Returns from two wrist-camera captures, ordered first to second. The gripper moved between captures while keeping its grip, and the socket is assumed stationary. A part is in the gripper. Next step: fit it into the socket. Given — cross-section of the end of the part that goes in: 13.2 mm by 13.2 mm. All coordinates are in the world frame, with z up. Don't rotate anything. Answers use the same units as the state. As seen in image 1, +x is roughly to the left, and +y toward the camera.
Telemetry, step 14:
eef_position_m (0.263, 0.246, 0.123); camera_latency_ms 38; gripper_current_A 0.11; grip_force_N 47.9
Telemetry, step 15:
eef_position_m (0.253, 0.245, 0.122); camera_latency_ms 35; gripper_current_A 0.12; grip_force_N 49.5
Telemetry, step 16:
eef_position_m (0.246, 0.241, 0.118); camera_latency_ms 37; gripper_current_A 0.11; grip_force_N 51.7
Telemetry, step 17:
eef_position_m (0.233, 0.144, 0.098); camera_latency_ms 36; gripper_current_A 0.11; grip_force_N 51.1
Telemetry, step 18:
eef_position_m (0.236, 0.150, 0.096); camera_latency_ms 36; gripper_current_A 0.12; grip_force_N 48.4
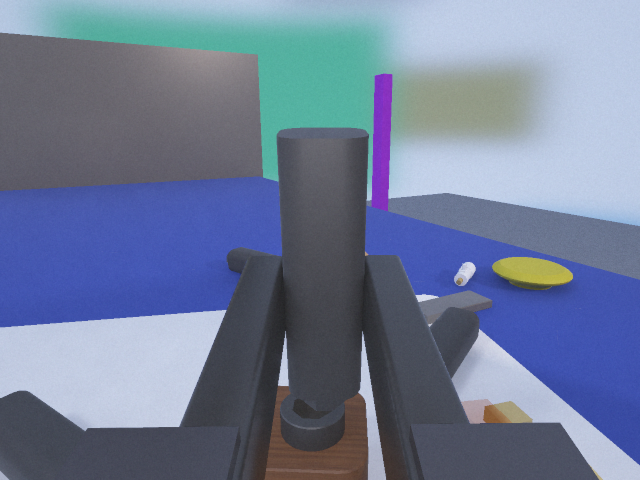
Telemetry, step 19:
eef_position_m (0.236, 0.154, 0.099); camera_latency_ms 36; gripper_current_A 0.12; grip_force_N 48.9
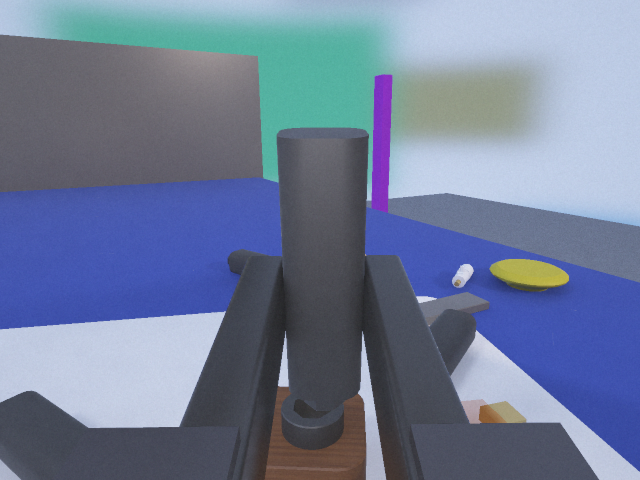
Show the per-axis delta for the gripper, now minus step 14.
(-0.027, -0.092, -0.024)
